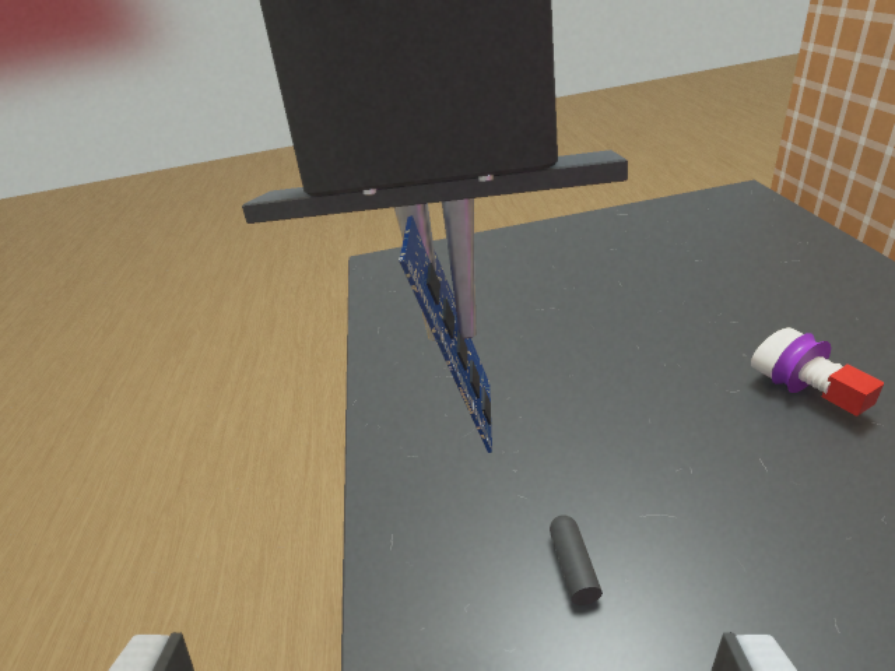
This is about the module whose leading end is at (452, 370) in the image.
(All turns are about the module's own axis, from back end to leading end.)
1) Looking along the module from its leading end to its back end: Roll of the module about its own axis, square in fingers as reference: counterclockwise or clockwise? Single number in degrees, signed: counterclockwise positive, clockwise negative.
11
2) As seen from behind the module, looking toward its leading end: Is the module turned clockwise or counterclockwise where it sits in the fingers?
clockwise
